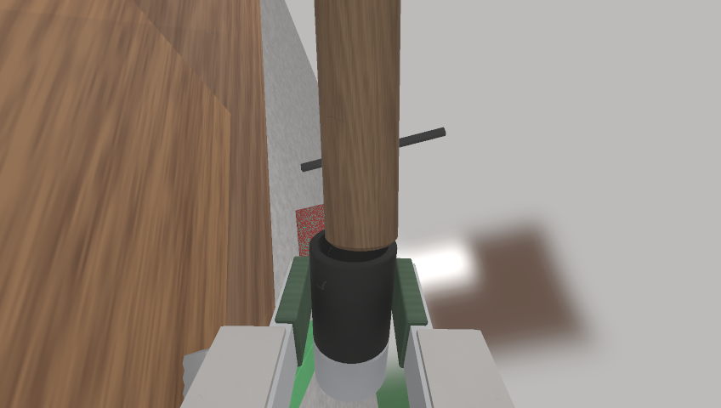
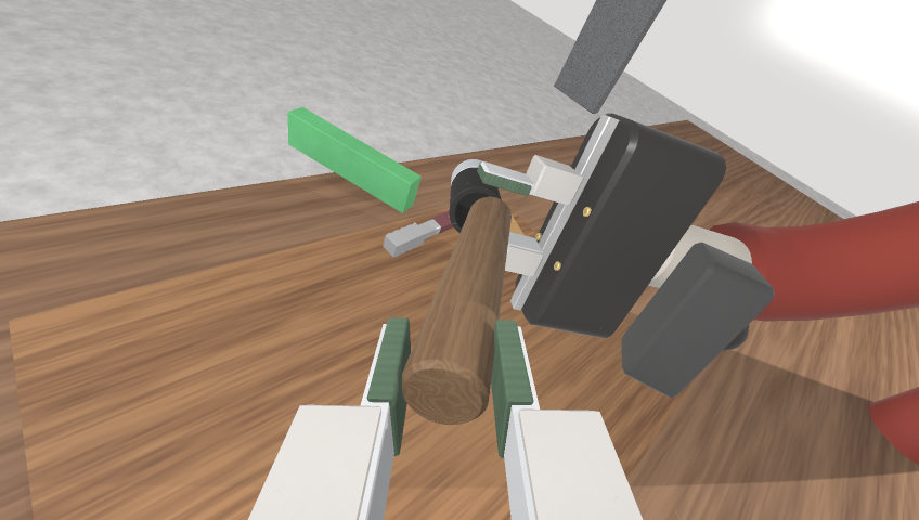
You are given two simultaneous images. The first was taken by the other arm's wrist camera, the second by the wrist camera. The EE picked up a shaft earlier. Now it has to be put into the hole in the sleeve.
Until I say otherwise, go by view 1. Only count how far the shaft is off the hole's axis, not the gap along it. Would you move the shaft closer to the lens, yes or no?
No

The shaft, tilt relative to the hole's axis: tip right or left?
Right

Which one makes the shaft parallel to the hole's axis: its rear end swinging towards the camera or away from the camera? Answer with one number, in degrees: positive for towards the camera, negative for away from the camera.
10

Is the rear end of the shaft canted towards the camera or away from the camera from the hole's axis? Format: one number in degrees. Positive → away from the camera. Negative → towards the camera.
10

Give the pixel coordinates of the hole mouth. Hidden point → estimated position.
(353, 242)

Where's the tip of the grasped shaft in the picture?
(361, 239)

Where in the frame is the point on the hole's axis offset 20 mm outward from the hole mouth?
(354, 181)

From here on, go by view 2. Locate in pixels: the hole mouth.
(476, 213)

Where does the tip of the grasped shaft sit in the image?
(490, 216)

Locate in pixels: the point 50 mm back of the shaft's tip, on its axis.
(477, 265)

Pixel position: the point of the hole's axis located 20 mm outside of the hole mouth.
(478, 230)

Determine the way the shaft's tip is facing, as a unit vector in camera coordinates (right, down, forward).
[0.18, -0.49, 0.85]

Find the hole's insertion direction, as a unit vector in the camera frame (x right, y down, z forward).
[0.00, -0.50, 0.86]

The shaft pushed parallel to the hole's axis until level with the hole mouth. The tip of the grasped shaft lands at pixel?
(489, 213)

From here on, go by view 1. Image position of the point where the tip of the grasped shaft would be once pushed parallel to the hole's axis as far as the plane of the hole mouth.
(361, 252)
